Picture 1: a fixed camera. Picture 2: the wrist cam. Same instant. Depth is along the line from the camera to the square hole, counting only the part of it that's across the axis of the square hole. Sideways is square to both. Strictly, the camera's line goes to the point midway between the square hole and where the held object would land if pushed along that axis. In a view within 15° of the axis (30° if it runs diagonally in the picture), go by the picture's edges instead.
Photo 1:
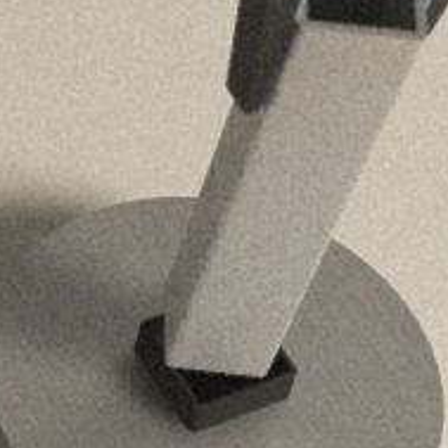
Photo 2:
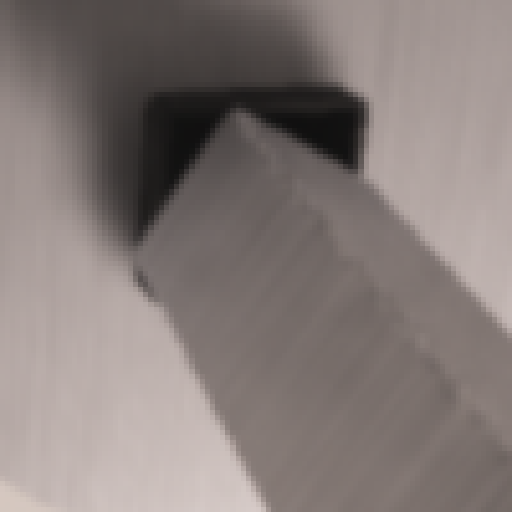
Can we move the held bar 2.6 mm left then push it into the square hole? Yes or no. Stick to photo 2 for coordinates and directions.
No. That move goes the wrong way. Swing the held bar's tail end 6° up in the image, pivoting on its tip. Twist it 30° counterclockwise, as seen from its tail end. Move the held bar 2.6 mm right. Then push it straight in.
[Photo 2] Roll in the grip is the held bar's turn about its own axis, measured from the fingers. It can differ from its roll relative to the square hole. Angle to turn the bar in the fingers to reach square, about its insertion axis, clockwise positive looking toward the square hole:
-30°
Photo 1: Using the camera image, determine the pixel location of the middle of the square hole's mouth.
[218, 346]
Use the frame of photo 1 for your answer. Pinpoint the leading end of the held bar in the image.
[215, 328]
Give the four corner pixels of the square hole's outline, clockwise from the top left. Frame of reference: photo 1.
[145, 324], [235, 292], [292, 370], [200, 404]
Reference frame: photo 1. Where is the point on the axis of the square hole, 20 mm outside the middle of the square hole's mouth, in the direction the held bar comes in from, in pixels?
[237, 286]
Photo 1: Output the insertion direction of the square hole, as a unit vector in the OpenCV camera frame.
[0.00, 0.64, 0.77]
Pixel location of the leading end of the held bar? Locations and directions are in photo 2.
[253, 224]
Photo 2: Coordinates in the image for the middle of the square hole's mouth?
[257, 204]
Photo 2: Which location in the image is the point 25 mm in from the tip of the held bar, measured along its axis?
[311, 306]
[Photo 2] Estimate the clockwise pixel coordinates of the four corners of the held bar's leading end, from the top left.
[232, 106], [379, 187], [272, 334], [129, 260]
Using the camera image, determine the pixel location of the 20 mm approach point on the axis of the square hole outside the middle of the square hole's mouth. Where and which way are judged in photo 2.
[307, 246]
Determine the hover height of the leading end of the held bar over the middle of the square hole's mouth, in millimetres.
8.1 mm
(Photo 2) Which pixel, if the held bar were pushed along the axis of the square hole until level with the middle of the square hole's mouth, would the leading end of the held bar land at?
[234, 208]
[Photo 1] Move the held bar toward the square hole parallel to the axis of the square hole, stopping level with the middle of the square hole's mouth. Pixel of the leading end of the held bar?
[208, 352]
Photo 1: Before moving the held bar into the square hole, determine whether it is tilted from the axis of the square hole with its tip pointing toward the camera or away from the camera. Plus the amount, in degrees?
away, 5°
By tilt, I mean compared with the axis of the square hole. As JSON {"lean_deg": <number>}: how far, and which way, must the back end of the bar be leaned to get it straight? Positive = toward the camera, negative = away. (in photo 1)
{"lean_deg": -5}
